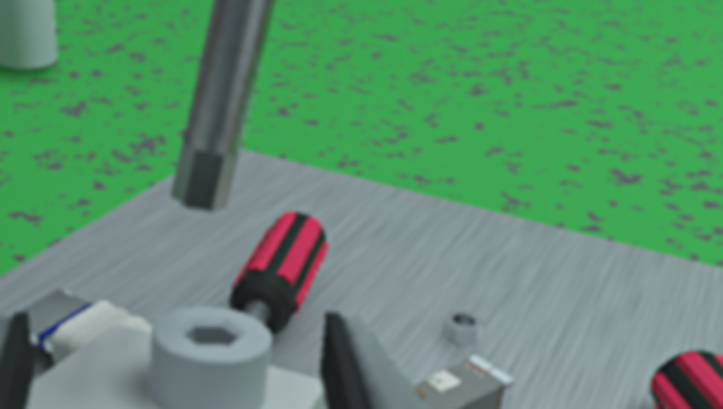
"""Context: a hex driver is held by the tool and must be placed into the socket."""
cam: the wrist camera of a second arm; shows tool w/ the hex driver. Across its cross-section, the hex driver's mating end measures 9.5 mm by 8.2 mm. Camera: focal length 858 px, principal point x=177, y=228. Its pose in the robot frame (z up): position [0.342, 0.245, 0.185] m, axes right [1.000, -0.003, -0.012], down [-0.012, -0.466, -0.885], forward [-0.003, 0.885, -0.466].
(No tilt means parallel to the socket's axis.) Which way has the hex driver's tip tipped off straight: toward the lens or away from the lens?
Toward the lens, by 3°.

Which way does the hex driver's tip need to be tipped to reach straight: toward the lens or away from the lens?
Away from the lens, by 3°.

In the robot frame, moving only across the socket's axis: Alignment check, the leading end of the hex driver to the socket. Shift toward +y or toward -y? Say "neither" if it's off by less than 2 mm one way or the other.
+y

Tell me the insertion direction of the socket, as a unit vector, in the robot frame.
[-0.07, -0.15, -0.99]

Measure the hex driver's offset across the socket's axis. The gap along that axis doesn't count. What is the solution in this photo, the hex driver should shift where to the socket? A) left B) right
B

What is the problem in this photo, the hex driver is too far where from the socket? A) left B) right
A

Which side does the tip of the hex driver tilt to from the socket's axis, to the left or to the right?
left

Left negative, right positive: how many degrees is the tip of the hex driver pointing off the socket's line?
-9°

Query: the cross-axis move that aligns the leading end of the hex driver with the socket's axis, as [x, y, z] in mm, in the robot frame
[4.3, 3.4, -0.8]

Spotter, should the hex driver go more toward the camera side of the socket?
No

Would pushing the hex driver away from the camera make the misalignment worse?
No

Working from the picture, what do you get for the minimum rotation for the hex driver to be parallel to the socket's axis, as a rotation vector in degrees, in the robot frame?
[3, -9, 1]

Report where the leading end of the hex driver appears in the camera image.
x=197, y=205

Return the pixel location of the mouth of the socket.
x=211, y=331

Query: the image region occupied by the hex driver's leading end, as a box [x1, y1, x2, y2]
[174, 198, 220, 213]

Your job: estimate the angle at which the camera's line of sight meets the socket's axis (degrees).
64°

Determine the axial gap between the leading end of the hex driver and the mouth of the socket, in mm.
24.3 mm

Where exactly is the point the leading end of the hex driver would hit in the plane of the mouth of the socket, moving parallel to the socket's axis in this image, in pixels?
x=187, y=338
